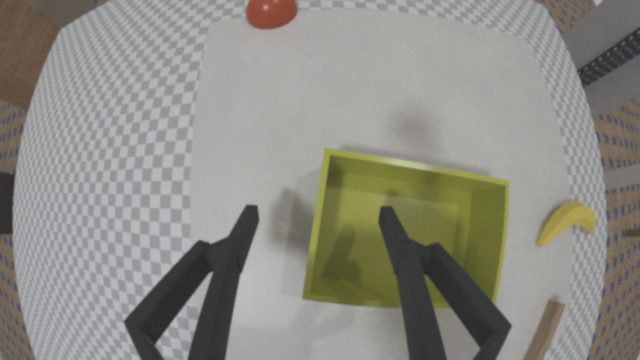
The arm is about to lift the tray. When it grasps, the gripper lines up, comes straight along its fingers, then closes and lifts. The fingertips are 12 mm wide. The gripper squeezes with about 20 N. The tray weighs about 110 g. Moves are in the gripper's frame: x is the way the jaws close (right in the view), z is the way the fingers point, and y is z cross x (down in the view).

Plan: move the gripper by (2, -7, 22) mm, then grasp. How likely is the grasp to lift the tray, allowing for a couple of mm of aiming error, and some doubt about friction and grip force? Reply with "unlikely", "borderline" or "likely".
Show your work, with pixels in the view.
Open fingertips: (267, 185) and (377, 187)
Their height above the table: 32 mm
Way in: clear.
The fingers overlap it by 27 mm from their tips.
Width at the pads: 6 mm
Once gripped, the pads press on it head-on.
Weight: about 110 g
Center of mass: (407, 234)
The pads can hold that.
Answer: likely
